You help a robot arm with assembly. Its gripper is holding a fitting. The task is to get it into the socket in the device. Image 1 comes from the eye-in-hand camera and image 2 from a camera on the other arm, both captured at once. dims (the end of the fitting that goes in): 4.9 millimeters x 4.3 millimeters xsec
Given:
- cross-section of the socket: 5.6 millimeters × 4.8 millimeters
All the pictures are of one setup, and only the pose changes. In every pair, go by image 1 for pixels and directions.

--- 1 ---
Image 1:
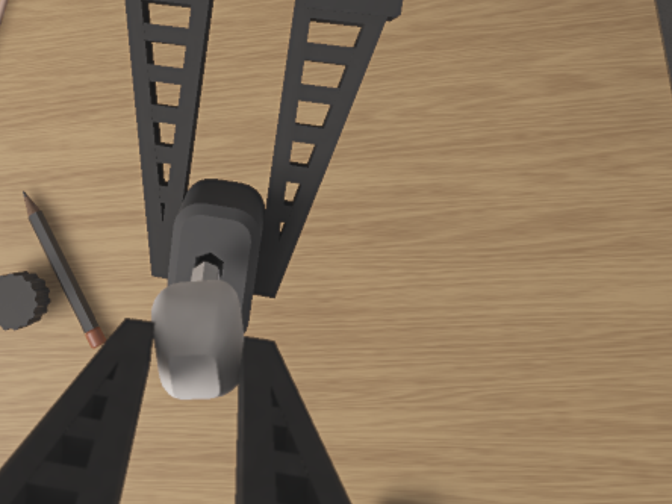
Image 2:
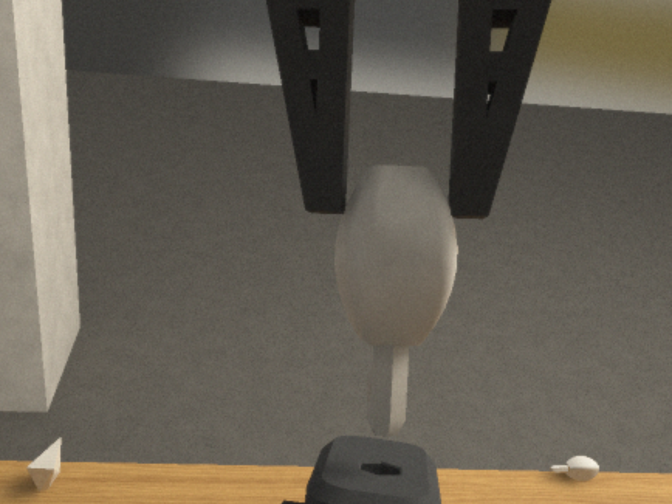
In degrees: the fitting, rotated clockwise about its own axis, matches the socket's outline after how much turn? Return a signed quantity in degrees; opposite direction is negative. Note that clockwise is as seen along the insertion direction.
14

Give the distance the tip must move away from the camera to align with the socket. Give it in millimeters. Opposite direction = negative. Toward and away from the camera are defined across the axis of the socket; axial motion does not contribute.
1.7

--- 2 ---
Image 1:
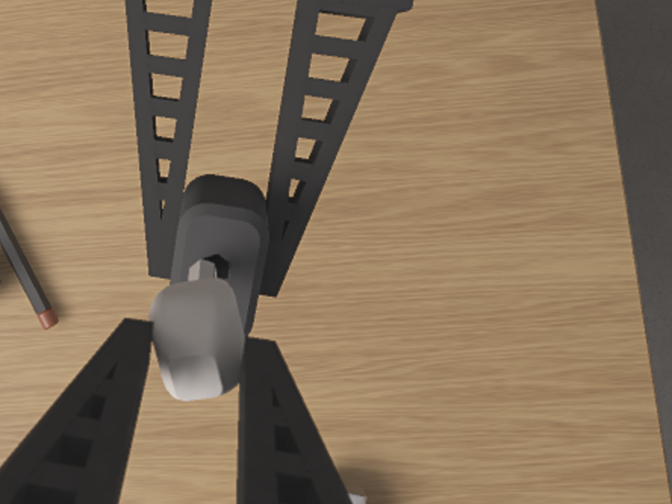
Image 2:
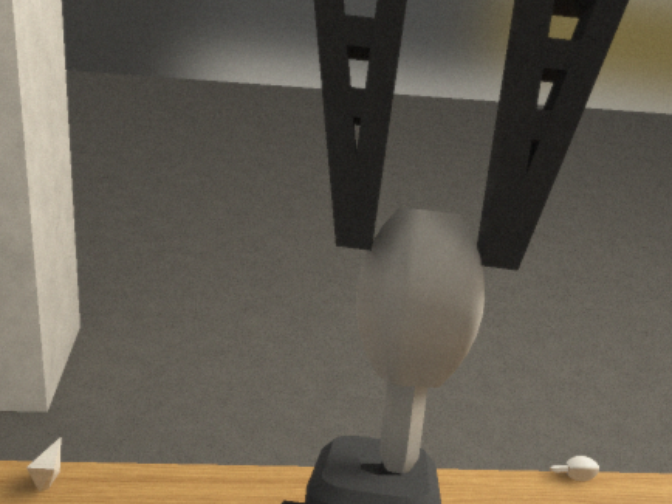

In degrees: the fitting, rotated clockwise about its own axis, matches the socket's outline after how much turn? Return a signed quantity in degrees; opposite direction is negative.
21

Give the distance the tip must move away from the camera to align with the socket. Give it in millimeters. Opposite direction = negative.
0.2

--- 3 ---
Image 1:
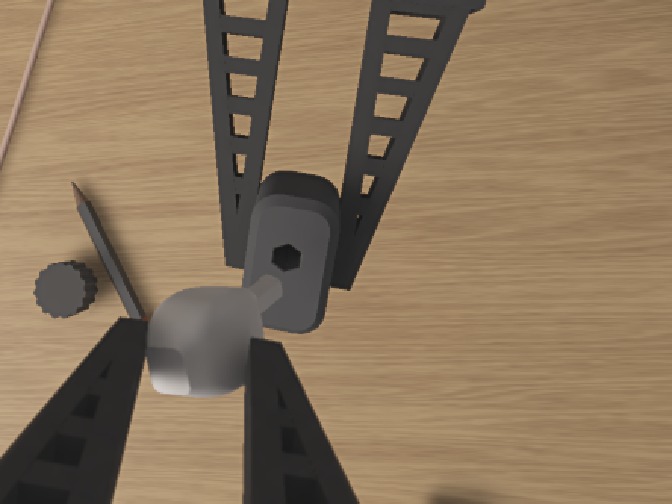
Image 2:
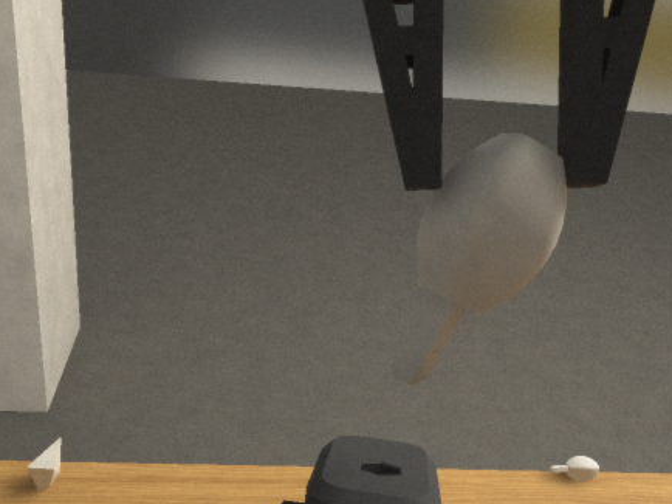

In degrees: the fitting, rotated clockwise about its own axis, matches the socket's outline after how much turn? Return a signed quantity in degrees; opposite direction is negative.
22

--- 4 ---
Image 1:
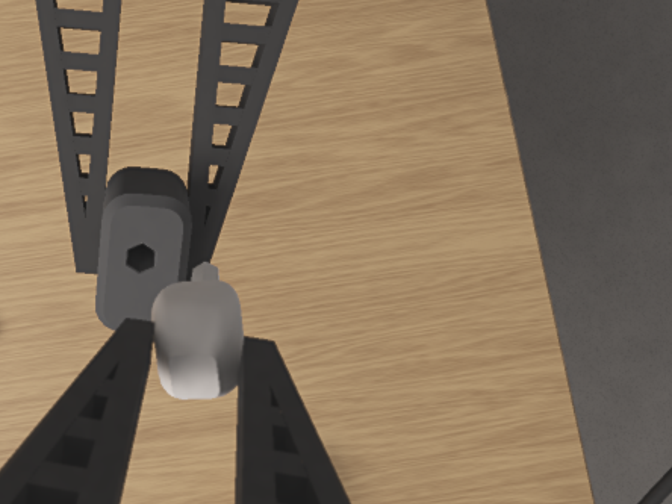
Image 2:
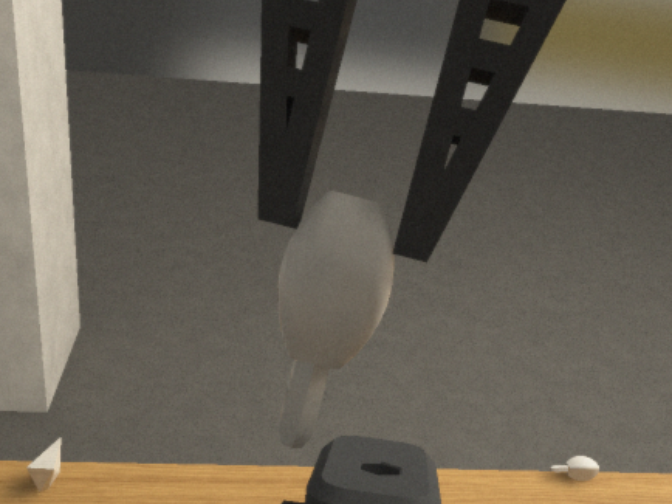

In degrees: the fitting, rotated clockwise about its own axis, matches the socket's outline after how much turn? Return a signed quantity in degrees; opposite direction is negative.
12

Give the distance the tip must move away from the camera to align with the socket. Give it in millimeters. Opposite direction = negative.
-2.6

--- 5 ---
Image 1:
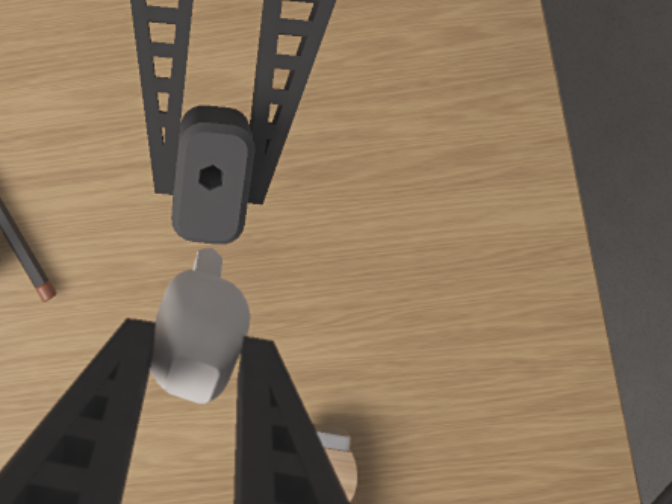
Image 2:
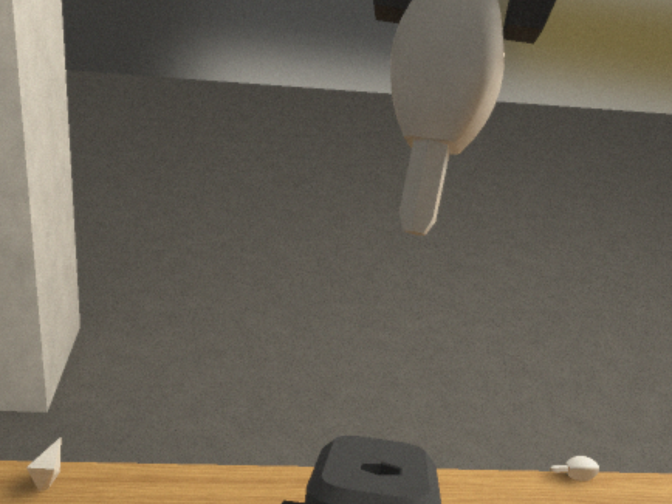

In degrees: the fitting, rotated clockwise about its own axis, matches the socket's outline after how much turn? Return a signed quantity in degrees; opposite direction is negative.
-11

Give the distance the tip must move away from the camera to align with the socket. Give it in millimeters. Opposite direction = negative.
-3.2
